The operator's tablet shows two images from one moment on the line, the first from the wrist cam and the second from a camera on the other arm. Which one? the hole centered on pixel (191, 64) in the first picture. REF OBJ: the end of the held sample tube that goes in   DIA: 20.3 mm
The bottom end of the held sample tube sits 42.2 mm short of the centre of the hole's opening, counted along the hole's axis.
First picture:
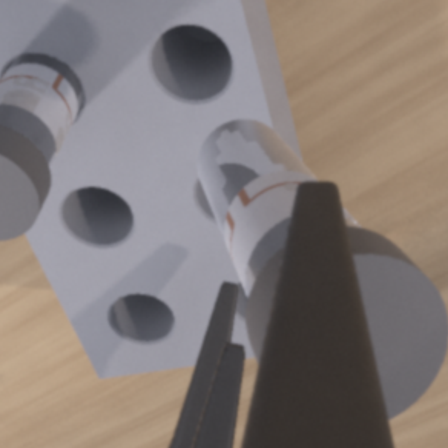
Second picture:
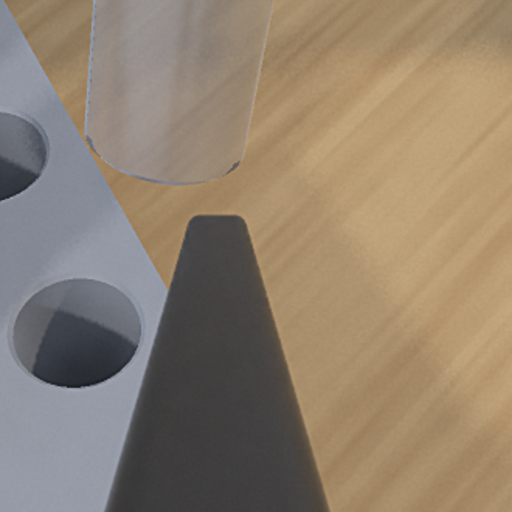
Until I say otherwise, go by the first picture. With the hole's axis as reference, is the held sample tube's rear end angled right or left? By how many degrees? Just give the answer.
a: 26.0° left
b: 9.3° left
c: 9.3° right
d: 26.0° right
c
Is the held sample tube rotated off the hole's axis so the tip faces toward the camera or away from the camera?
away
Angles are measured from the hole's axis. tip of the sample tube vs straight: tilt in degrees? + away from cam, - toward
+19.2°
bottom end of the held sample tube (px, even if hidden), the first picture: [242, 163]
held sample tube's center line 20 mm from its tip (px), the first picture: [258, 189]
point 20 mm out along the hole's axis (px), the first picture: [181, 100]
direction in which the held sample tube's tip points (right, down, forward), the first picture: [-0.24, -0.37, 0.90]
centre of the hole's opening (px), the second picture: [76, 329]
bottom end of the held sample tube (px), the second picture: [164, 145]
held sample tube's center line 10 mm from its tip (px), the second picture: [174, 69]
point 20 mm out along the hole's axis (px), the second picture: [58, 254]
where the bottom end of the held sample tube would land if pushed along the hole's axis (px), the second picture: [177, 327]
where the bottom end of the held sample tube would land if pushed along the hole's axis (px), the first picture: [254, 79]
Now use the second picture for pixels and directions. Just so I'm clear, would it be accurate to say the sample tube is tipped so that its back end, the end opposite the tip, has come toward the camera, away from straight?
No
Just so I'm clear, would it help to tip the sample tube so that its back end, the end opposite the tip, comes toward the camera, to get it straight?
Yes
